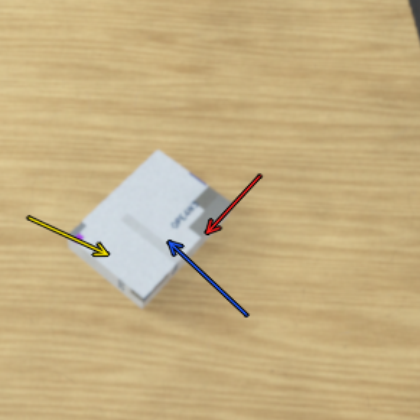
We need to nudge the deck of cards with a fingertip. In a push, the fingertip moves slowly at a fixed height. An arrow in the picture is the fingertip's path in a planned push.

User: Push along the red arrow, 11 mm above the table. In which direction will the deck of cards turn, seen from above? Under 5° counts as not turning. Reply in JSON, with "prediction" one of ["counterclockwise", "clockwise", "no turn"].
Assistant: {"prediction": "clockwise"}
